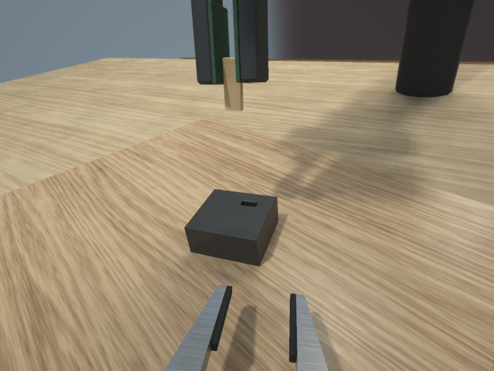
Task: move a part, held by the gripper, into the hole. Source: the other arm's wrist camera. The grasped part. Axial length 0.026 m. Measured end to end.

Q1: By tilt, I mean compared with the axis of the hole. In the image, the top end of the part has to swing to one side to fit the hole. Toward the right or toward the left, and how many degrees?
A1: Toward the left, 4°
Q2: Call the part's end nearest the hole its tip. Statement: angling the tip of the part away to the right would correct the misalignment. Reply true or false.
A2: true
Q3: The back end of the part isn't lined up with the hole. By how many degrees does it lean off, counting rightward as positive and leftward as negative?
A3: +4°
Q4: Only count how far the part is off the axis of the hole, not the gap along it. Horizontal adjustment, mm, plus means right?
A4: 2.3 mm
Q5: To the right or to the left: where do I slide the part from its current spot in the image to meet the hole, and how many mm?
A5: To the right, 2.3 mm
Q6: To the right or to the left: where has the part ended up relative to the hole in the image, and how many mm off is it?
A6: To the left, 2.3 mm
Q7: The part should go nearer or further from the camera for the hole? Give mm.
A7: Nearer, 5.9 mm.
